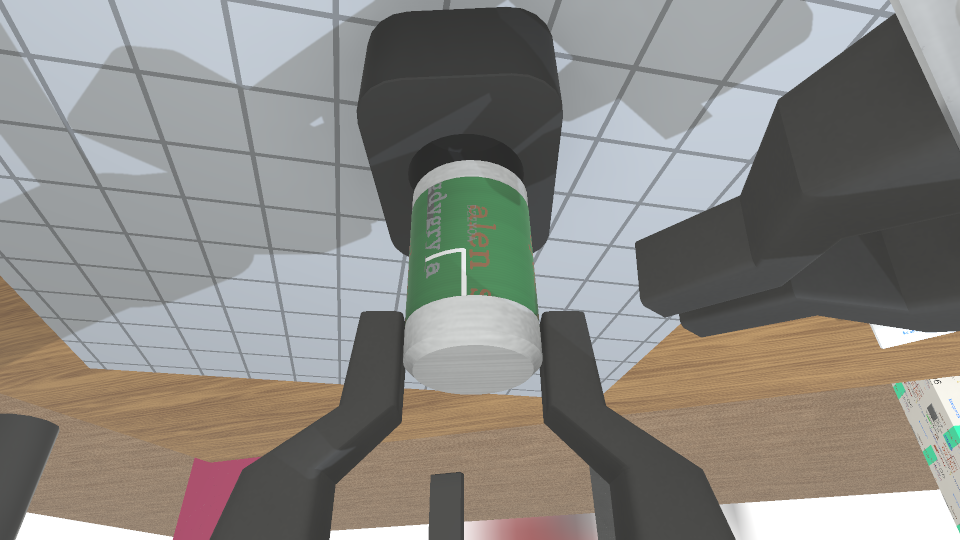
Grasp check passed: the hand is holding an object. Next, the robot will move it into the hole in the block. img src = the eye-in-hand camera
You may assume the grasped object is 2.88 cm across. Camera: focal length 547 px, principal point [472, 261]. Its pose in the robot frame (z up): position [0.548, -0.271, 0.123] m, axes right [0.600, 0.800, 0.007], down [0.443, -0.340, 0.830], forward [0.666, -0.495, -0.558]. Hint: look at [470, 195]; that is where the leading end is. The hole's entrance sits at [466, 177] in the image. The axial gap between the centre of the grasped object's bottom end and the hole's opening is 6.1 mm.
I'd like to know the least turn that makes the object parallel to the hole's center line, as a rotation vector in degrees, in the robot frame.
[1, 1, 0]
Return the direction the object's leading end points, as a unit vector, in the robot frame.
[0.01, -0.02, -1.00]
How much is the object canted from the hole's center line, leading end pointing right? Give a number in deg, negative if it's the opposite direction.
0
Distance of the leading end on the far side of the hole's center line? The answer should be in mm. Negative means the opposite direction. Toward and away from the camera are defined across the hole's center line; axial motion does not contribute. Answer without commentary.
0.1
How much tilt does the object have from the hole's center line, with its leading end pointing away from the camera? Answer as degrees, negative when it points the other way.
1
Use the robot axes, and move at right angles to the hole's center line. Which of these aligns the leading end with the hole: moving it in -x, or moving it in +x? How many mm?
-x, 0.7 mm
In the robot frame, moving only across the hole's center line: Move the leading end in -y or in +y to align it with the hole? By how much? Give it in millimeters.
-y, 0.7 mm
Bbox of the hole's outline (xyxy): [408, 134, 523, 213]
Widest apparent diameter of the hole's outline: 116 px
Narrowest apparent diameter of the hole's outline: 79 px
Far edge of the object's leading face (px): [470, 225]
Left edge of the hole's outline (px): [408, 177]
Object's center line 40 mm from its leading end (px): [472, 336]
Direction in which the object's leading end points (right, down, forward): [-0.02, -0.82, 0.57]
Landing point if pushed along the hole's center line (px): [470, 177]
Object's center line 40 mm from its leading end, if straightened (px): [471, 337]
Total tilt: 1°
